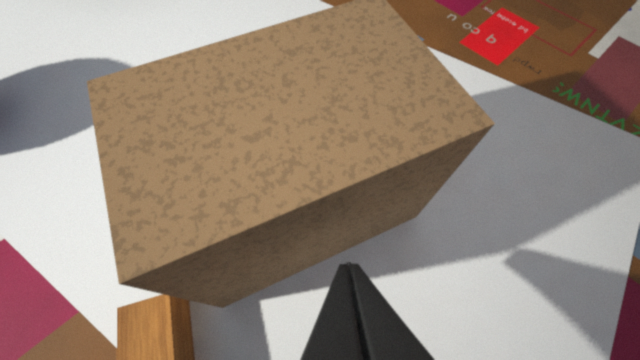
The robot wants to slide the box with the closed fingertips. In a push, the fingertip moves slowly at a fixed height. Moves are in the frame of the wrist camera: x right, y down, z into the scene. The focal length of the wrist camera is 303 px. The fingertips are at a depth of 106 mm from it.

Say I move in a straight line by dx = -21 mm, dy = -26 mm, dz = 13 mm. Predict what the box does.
It slides, and turns clockwise by about 10° (seen from above).

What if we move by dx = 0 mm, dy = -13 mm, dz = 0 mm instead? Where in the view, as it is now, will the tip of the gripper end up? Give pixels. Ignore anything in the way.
(348, 234)

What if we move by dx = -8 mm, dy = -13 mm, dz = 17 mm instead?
(325, 225)
